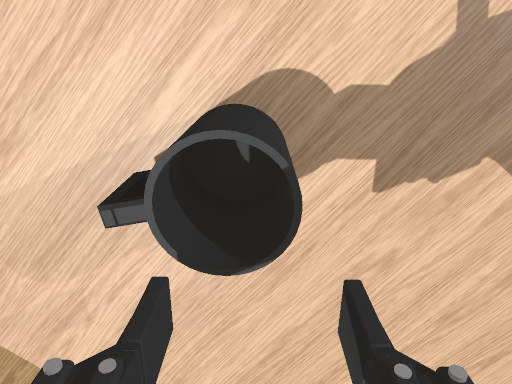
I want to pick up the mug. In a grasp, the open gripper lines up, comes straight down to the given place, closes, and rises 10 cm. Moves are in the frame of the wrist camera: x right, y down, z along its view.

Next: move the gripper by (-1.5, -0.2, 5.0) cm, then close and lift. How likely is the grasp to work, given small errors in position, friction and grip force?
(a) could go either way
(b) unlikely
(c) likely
b

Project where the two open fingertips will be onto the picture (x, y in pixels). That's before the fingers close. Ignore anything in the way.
(165, 271) and (290, 273)
